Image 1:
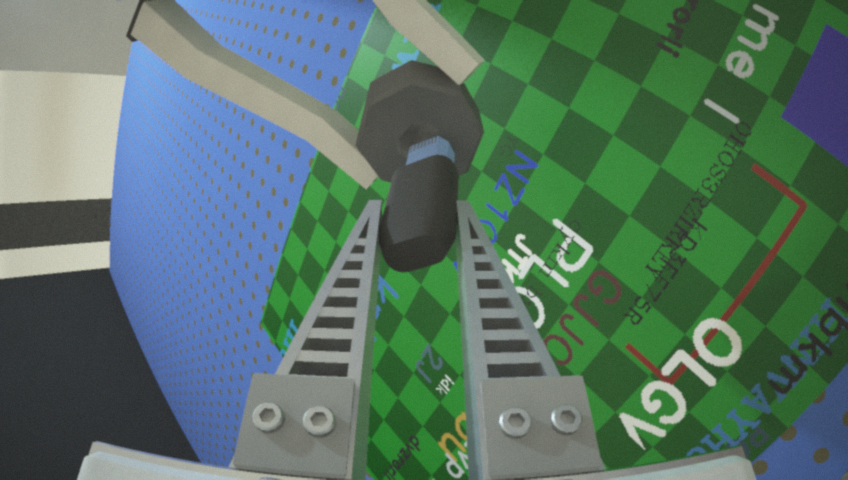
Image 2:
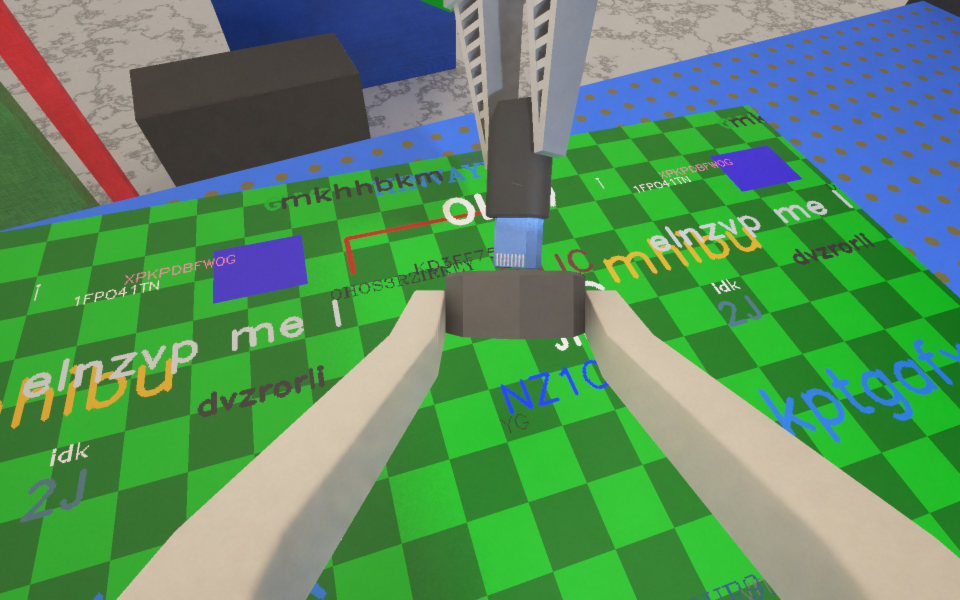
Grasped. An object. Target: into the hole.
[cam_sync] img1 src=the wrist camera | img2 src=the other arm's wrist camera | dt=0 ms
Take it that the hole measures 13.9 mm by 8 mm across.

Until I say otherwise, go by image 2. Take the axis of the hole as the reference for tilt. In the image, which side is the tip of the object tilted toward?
Left
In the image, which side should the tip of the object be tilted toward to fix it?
Right
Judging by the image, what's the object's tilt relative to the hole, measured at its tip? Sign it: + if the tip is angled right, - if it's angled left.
-2°
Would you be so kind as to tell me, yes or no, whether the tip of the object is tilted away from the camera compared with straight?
Yes
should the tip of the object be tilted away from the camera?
no
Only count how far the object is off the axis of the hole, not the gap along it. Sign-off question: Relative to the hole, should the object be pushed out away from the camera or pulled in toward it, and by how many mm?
In toward the camera, 5 mm
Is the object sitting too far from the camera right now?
Yes
